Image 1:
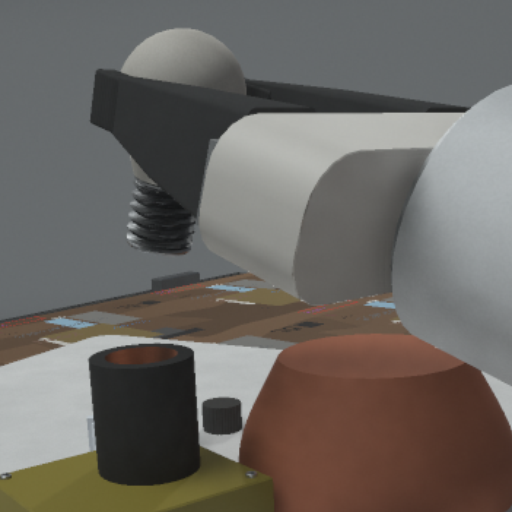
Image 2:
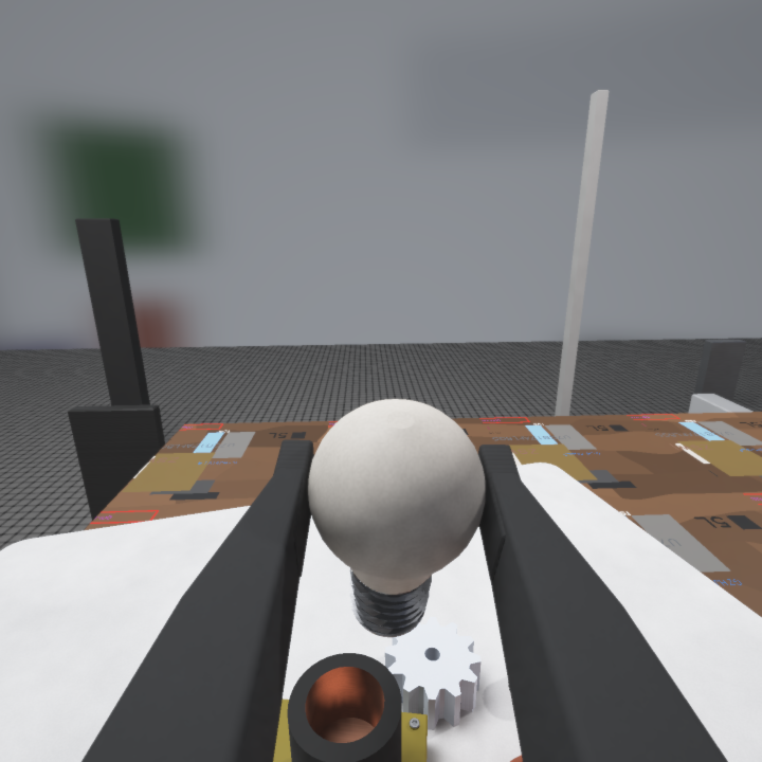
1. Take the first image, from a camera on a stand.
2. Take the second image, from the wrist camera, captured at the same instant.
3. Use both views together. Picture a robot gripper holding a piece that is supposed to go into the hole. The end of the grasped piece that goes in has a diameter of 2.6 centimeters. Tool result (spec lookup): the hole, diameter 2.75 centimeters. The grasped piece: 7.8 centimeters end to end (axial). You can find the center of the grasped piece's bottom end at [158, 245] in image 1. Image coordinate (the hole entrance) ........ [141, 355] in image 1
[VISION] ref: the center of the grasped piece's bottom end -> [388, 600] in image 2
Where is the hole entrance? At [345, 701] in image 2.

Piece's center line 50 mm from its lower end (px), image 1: [178, 111]
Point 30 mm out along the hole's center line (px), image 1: [135, 275]
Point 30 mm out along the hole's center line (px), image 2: [342, 633]
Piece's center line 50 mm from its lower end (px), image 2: [395, 498]
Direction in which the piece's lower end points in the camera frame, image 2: [-0.03, 0.82, 0.57]
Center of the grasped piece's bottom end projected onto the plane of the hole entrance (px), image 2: [389, 688]
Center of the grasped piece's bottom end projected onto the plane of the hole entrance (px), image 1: [165, 345]
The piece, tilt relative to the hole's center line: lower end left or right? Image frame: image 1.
Left
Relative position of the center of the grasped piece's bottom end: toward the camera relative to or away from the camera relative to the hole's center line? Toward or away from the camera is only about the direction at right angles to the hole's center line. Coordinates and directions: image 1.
Away
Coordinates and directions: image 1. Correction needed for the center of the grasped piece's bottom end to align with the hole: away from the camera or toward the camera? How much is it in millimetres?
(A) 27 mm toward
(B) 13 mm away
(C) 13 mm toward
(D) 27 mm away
C
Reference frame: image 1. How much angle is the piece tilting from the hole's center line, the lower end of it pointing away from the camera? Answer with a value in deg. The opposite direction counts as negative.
13.0
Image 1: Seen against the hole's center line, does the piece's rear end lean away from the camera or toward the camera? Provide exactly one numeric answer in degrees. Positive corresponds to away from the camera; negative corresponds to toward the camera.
-13.0
